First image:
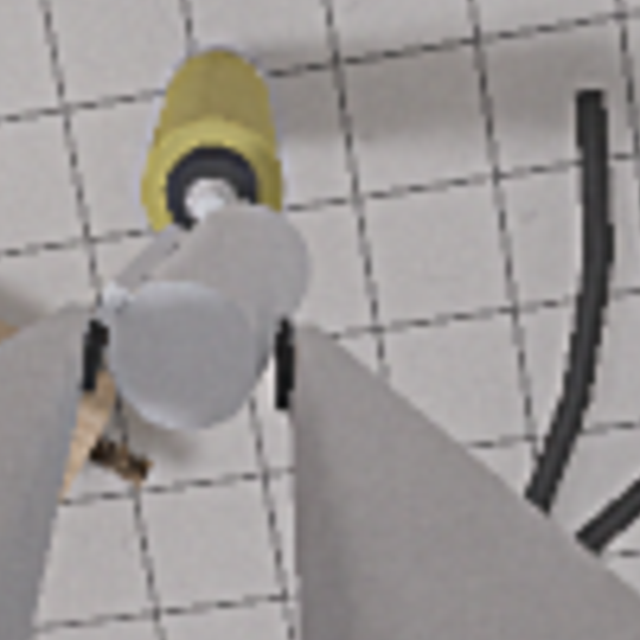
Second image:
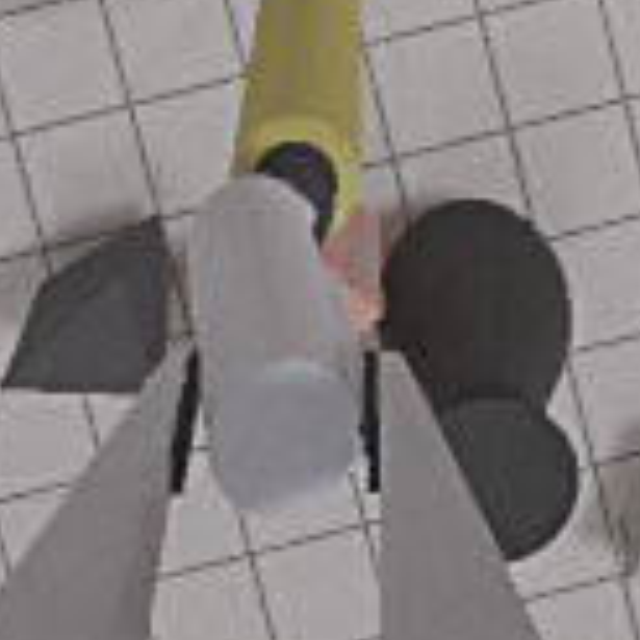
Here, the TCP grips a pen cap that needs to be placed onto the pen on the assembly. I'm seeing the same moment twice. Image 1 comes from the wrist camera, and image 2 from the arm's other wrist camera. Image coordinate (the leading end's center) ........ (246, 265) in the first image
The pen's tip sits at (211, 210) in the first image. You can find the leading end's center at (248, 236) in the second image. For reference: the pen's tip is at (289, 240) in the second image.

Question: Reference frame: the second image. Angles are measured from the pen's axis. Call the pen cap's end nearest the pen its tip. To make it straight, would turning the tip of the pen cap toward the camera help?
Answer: Yes

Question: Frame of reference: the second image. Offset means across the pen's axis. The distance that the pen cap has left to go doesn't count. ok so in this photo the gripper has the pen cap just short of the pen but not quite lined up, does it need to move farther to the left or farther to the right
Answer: farther to the right

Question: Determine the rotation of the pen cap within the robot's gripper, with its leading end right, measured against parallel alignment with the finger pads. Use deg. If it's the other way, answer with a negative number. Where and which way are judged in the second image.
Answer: -11

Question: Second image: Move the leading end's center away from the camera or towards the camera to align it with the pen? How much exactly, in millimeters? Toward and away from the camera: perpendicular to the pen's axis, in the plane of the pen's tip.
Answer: Away, 4.5 mm

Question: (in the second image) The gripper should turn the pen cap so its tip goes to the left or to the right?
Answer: So the tip goes to the right.

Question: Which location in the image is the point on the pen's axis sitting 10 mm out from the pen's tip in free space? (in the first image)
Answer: (210, 227)

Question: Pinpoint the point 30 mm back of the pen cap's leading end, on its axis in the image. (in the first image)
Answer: (194, 340)

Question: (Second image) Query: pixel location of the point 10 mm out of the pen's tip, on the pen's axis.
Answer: (284, 290)

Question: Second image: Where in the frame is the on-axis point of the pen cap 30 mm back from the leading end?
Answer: (277, 399)

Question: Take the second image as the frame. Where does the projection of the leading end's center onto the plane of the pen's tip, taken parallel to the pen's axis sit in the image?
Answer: (253, 203)

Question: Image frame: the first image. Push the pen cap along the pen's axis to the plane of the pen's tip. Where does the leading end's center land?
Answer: (246, 252)

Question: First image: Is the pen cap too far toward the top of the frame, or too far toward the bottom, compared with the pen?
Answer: Too far toward the bottom

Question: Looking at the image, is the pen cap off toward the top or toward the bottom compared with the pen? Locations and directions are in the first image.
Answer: It's off toward the bottom of the image.
